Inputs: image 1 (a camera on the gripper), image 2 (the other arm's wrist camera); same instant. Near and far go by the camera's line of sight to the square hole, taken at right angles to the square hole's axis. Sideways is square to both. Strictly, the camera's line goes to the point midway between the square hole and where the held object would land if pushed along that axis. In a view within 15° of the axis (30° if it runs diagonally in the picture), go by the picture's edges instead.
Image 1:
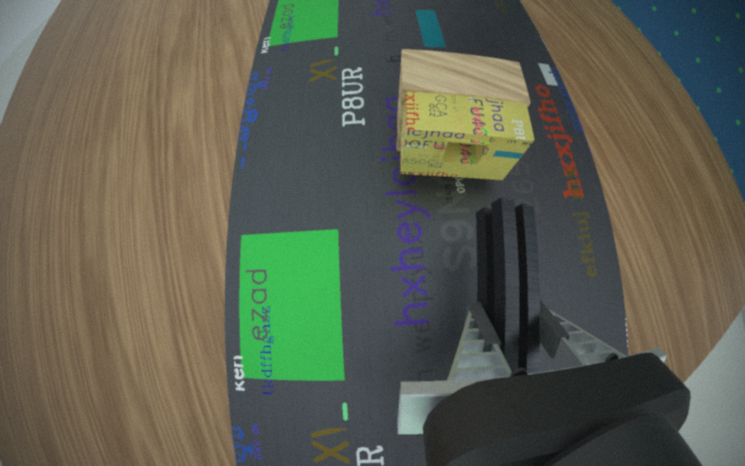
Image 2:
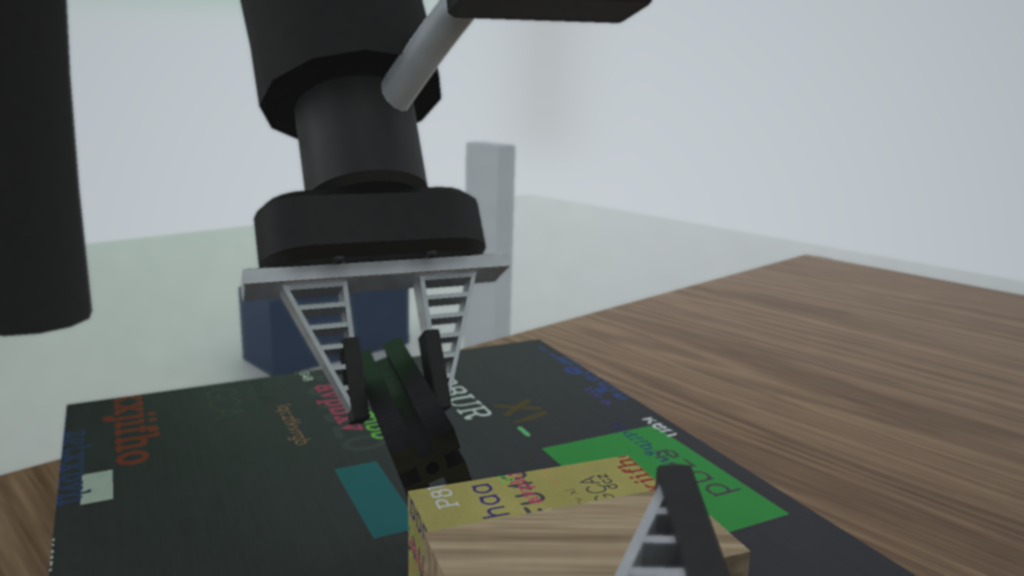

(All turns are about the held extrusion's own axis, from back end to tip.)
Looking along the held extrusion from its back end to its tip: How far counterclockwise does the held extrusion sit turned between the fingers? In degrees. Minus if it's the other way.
-18
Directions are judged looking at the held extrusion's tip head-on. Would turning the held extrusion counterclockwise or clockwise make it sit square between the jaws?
clockwise
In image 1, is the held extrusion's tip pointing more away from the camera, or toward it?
away
